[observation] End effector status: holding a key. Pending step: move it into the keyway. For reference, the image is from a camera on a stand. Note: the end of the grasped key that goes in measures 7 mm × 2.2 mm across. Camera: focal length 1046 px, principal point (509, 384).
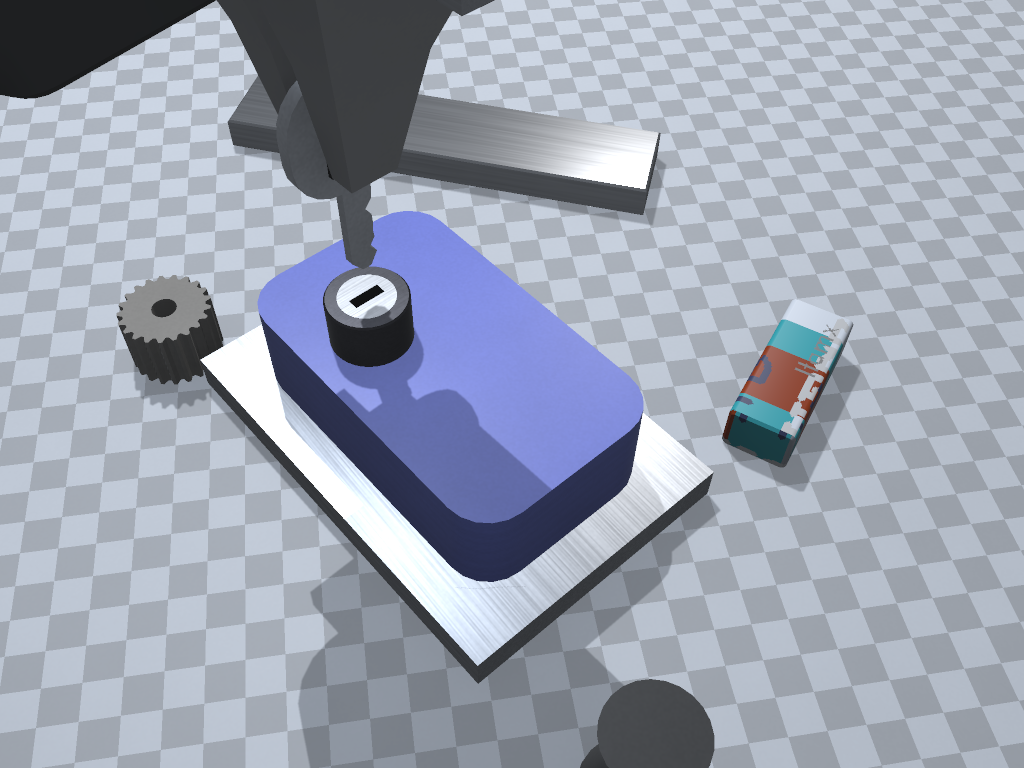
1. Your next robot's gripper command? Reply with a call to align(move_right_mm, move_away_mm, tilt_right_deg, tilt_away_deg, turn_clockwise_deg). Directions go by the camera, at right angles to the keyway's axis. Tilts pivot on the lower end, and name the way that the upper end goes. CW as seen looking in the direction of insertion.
align(-0.4, -0.5, 0, 0, 2)
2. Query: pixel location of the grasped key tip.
(364, 264)
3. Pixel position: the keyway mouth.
(366, 296)
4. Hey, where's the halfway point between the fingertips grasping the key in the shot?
(345, 161)
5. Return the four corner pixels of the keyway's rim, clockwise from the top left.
(348, 301), (377, 284), (384, 291), (356, 308)
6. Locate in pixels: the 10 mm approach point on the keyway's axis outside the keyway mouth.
(362, 263)
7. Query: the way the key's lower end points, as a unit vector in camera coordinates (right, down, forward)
[-0.01, 0.63, 0.78]
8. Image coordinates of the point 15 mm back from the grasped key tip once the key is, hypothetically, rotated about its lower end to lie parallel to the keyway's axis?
(357, 210)
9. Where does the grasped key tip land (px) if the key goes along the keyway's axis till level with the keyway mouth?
(368, 294)
